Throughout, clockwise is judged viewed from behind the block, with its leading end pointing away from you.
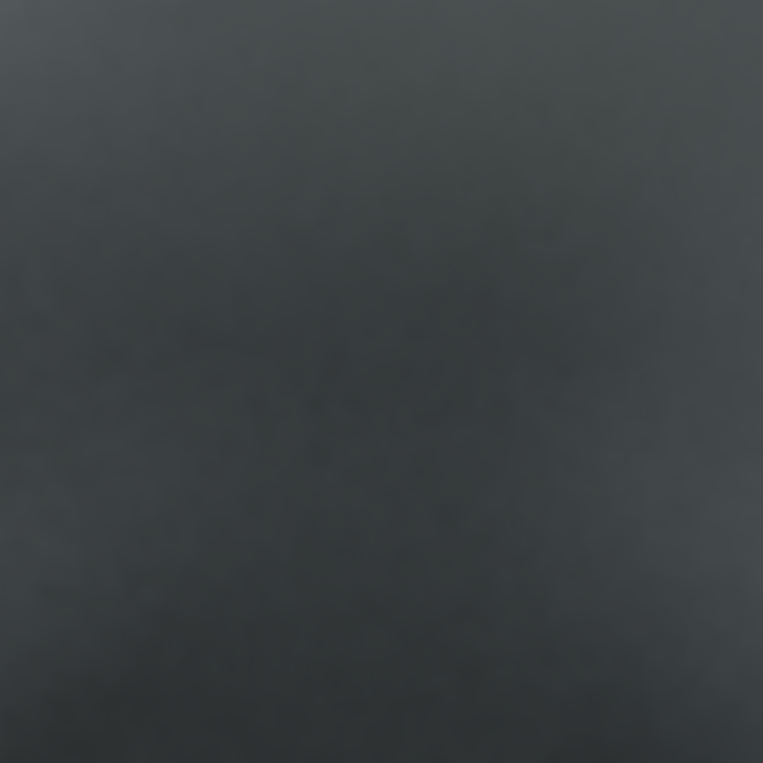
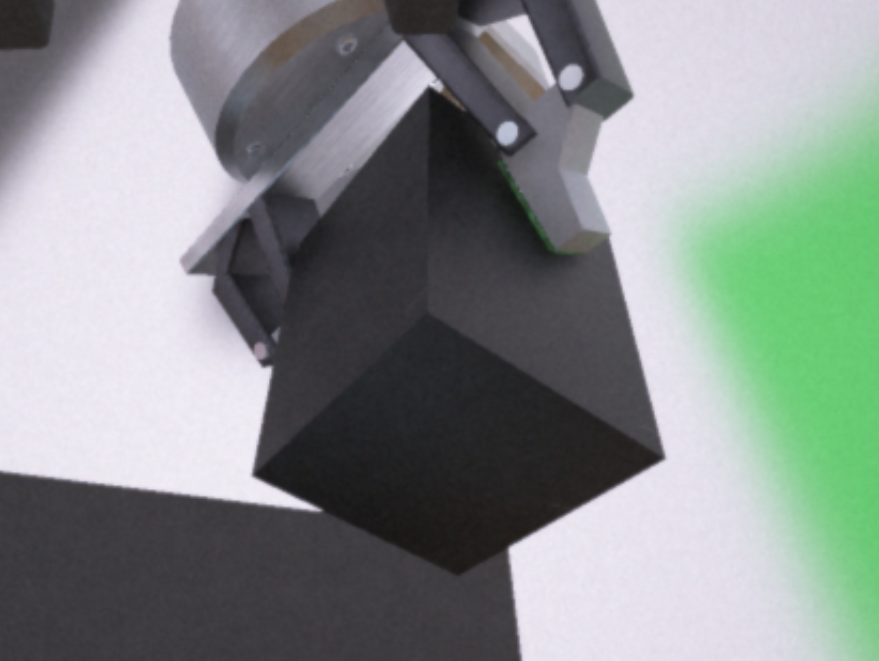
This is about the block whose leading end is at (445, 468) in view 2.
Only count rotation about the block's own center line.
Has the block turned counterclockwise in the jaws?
No
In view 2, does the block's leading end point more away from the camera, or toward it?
Toward
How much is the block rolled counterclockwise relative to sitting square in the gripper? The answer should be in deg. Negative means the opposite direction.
-6
